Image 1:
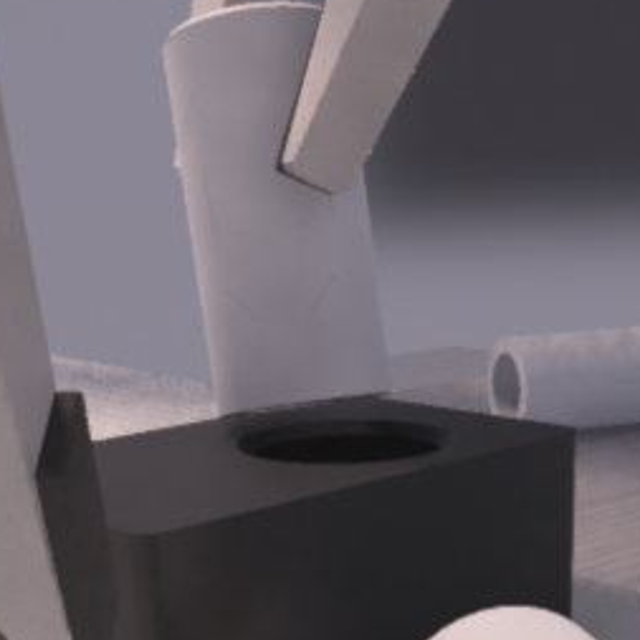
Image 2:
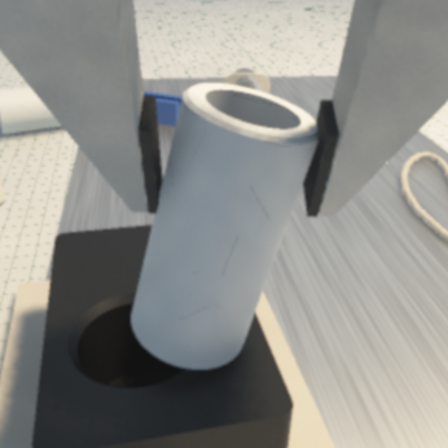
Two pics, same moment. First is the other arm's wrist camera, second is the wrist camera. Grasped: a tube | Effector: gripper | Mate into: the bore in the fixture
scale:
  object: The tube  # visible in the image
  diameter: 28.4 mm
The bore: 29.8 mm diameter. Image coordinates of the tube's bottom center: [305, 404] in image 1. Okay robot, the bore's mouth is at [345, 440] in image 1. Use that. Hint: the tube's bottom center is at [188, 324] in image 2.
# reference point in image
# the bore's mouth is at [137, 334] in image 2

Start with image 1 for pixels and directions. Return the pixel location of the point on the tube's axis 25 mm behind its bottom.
[283, 246]
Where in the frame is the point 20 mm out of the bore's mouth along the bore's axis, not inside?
[341, 307]
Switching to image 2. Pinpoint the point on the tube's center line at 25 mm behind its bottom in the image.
[213, 241]
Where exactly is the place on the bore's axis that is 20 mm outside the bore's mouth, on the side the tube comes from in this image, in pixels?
[133, 269]
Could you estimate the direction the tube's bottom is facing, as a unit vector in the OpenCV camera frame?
[-0.25, 0.86, 0.44]
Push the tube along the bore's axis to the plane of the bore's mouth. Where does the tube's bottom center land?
[188, 335]
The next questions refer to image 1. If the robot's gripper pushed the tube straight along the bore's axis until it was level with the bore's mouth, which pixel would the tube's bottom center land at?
[306, 427]
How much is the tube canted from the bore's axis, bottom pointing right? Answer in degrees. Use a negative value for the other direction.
6.0
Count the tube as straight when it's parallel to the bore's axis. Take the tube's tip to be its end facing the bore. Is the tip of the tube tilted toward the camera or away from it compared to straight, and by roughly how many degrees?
Toward the camera, 11.7°
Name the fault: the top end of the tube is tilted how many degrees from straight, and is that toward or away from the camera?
11.7 degrees away from the camera
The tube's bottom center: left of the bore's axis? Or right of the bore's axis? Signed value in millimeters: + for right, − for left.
-6
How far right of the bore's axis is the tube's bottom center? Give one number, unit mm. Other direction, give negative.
-6
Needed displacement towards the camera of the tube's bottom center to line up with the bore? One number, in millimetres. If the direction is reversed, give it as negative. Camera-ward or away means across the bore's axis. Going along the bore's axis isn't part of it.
11
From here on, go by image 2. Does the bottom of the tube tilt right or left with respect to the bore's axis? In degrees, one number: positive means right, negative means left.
-13.0
